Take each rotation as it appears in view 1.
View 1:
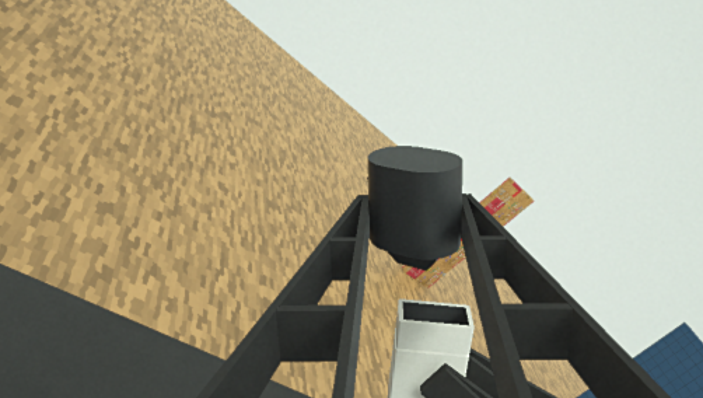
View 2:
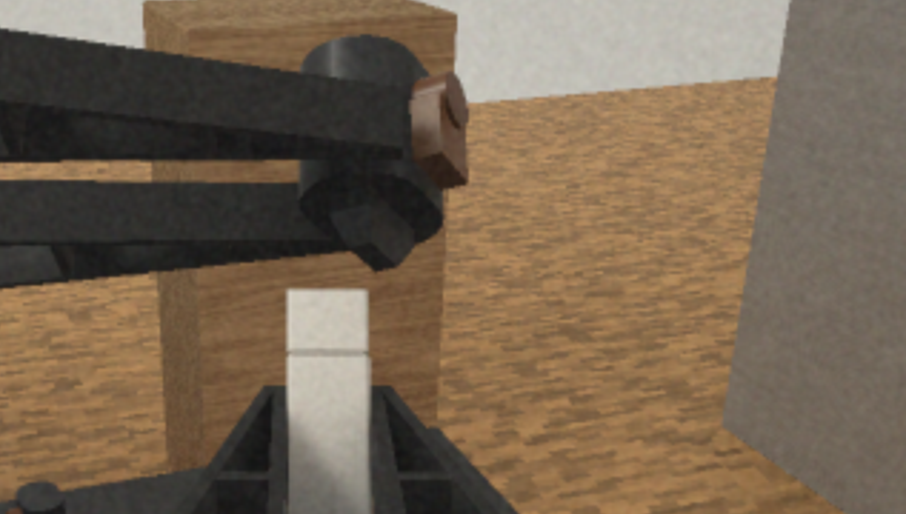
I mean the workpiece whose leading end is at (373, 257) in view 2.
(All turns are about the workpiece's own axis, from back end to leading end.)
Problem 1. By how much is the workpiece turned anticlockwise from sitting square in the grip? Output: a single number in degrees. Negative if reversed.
-29.4
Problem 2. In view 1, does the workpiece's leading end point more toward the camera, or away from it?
Away
